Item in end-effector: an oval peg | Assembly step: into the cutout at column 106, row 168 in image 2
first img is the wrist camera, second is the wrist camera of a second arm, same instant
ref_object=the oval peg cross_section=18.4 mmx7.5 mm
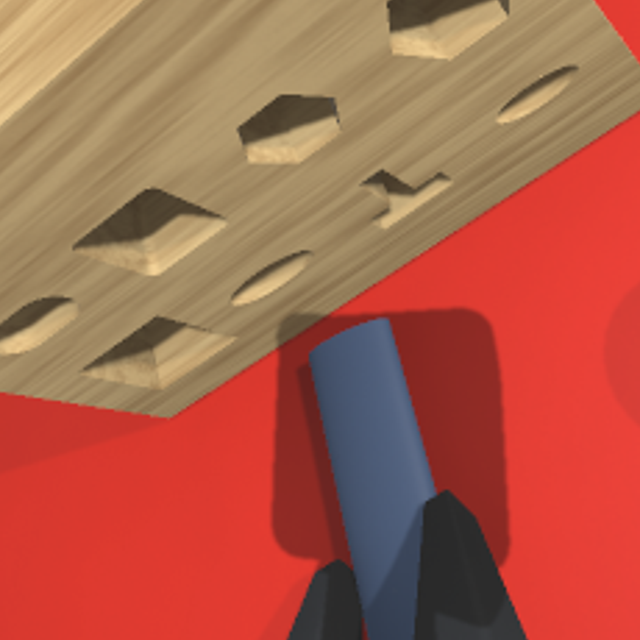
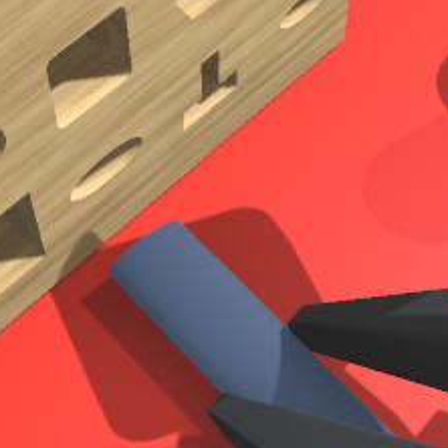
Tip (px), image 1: (348, 338)
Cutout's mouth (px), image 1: (270, 278)
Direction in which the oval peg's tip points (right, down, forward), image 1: [-0.23, -0.80, 0.55]
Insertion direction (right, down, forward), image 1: [-0.31, -0.75, 0.59]
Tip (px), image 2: (144, 247)
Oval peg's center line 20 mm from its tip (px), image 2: (209, 313)
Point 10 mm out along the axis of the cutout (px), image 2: (144, 198)
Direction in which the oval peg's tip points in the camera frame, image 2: [-0.65, -0.66, 0.38]
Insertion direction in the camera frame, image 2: [-0.72, -0.60, 0.35]
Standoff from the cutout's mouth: 8.1 mm
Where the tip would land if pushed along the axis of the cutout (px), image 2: (116, 224)
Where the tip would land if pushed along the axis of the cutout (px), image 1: (335, 301)
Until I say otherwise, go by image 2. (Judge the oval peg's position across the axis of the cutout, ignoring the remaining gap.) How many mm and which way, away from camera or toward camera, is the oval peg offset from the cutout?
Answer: 18.1 mm away from the camera.
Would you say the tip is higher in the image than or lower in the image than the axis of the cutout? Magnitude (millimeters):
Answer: 7.2 mm lower
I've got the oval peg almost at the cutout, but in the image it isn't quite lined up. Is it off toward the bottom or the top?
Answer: bottom
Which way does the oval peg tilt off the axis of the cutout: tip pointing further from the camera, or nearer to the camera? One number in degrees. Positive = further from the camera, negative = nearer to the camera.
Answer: 2
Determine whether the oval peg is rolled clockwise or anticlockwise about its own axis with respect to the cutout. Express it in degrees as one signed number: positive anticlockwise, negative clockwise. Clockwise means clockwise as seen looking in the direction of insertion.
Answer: 0
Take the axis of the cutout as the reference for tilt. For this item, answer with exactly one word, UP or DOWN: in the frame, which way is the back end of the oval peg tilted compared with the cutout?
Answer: DOWN
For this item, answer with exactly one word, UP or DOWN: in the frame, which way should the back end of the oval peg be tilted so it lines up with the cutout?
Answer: UP
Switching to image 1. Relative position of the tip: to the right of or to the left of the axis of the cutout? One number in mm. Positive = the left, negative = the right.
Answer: -10.0
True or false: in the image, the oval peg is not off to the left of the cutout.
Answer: True
